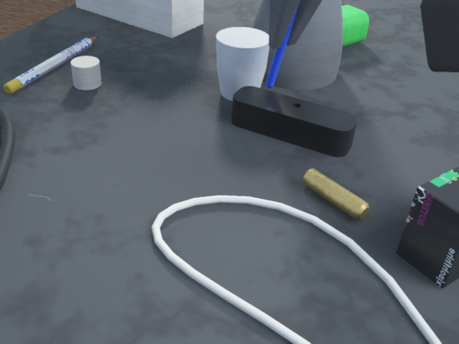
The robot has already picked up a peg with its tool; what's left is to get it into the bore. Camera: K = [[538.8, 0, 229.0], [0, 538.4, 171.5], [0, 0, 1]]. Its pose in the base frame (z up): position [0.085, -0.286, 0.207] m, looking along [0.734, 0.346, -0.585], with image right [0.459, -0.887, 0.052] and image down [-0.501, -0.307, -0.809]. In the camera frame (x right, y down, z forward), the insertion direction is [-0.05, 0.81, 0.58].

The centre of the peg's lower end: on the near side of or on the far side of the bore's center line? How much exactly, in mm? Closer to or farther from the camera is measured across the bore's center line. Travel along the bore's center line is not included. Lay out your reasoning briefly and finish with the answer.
Tip at (268, 87), bore at (296, 105)
Gap along the axis ≈ 1.4 mm
Pushed straight in, it lands at (268, 89)
Its miss has a component of 12.1 px to the far side
Scale that way ≈ 0.76 px/mm
Offset = 12.1 / 0.76 = 15.9 mm
Final answer: far side, 15.9 mm
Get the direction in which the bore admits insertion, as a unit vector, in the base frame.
[0.00, 0.00, -1.00]
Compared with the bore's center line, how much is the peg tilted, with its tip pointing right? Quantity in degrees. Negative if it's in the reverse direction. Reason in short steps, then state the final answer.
Tip at (268, 87)
30 mm back along its center line: (280, 47)
If it were straight, that would be at (273, 42)
The difference has a component of 8.2 px right
At about 1.7 px/mm, that's 8.2 / 1.7 = 4.8 mm
Its back end leans asin(4.8 / 30) = 9° that way, so its tip points left
Final answer: -9
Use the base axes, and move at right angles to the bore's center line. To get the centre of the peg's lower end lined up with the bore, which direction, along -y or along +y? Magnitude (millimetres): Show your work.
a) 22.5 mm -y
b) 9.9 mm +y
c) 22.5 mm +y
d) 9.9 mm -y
Move right ≈ 18.4 mm, along [0.33, -0.94, 0.00]
Move to the far side ≈ -15.9 mm, along [0.94, 0.33, 0.00]
y: 18.4 × -0.94 + -15.9 × 0.33 = -22.5 mm
Final answer: a
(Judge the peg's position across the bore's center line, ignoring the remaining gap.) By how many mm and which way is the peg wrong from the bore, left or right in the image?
18.4 mm left
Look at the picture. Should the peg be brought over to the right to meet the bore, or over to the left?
right
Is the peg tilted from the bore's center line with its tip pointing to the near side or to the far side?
far side
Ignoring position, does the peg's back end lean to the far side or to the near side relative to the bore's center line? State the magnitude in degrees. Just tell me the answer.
near side, 10 degrees
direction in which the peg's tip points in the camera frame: [-0.19, 0.67, 0.72]
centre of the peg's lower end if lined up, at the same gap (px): (297, 103)
